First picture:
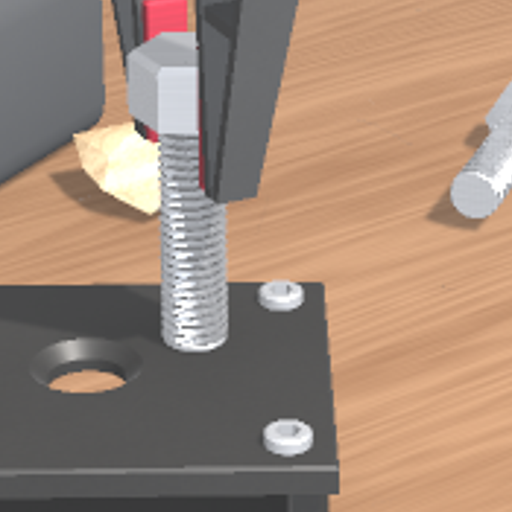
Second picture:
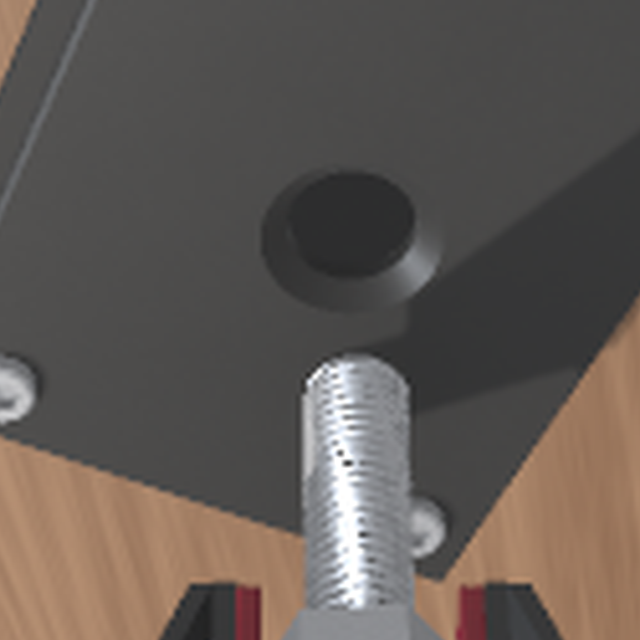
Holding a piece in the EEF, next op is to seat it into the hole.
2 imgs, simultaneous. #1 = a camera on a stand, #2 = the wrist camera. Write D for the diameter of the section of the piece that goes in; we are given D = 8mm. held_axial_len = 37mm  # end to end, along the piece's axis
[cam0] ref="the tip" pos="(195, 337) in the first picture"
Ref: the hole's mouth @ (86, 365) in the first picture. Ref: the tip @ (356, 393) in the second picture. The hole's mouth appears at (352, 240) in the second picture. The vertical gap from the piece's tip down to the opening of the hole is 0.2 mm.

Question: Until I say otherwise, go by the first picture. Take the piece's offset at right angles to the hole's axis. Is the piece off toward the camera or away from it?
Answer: away
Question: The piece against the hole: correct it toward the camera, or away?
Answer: toward the camera
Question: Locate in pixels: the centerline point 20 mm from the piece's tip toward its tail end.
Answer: (192, 186)
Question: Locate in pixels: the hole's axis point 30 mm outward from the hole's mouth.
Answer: (77, 131)
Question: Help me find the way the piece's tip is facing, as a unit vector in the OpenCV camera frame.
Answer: [0.00, 0.90, 0.43]
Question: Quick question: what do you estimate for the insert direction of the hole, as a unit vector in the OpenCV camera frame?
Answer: [0.00, 0.90, 0.43]
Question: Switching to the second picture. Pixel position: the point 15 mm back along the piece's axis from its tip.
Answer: (358, 527)
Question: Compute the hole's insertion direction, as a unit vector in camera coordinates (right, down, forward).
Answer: [0.00, -0.73, 0.68]
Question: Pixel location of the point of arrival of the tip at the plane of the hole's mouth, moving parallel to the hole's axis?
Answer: (356, 391)
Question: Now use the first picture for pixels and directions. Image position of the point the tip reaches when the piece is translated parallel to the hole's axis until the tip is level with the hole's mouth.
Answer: (195, 338)
